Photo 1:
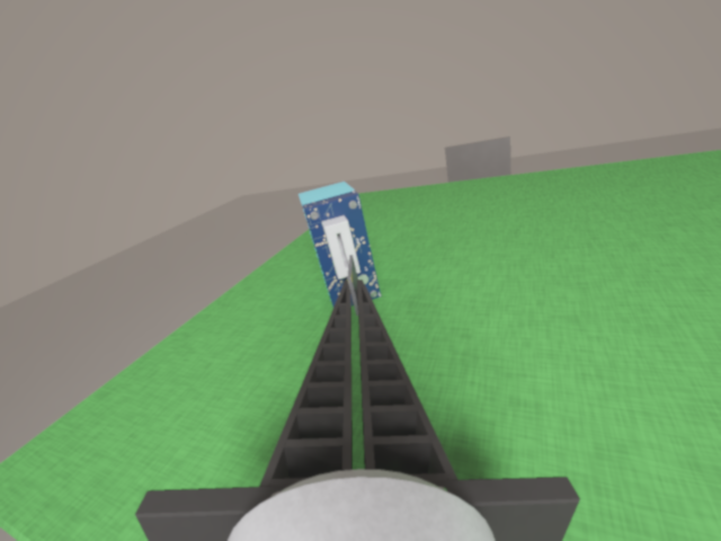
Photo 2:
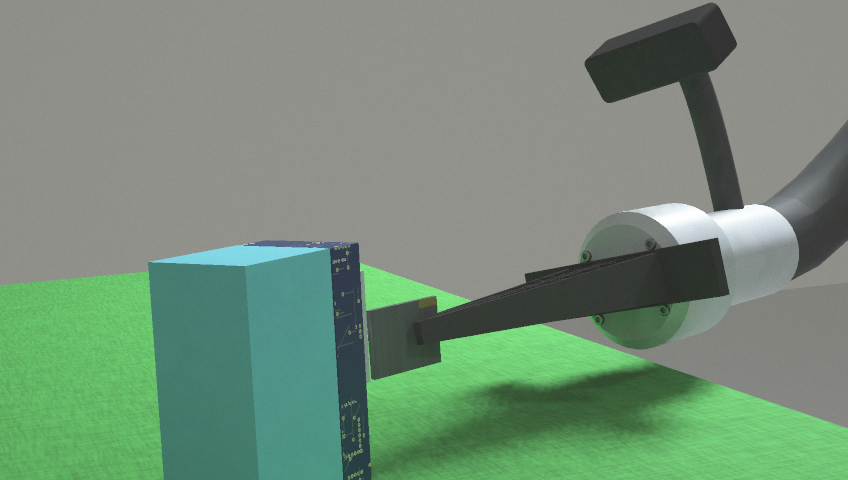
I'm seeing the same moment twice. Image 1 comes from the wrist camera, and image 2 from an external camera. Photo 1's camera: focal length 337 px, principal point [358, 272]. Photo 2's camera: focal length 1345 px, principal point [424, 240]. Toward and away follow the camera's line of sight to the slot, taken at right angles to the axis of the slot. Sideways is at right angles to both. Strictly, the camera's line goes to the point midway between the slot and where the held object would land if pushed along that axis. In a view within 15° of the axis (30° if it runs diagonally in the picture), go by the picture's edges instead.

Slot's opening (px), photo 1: [343, 251]
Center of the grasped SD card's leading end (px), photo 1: [355, 272]
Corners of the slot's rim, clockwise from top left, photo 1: [336, 234], [340, 232], [349, 267], [345, 268]
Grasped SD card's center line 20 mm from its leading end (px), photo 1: [354, 286]
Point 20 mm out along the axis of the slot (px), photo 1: [348, 262]
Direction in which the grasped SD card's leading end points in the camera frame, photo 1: [0.01, -0.43, 0.90]
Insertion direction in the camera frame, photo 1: [-0.22, -0.39, 0.90]
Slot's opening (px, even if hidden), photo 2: [349, 324]
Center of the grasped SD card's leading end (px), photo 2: [370, 345]
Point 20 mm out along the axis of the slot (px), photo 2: [383, 314]
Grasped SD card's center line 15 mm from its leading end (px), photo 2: [402, 337]
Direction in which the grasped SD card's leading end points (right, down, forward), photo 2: [-0.72, 0.13, -0.68]
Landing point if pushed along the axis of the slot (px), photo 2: [344, 353]
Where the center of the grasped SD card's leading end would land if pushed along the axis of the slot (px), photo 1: [350, 263]
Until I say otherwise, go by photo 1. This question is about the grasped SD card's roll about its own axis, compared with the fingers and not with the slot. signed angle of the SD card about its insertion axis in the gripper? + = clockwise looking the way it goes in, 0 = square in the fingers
-11°
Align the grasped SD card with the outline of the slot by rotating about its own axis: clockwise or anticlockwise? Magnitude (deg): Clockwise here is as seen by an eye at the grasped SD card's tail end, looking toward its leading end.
1 degree anticlockwise
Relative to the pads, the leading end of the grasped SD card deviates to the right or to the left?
Right
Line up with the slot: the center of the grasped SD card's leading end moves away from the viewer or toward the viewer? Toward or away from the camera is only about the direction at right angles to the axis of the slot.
Toward
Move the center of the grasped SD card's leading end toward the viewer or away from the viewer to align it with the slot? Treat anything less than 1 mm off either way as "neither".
Toward
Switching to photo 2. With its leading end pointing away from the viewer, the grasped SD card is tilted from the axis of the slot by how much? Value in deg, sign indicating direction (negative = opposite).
+13
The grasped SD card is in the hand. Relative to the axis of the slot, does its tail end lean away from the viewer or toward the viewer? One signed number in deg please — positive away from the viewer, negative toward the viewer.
-13
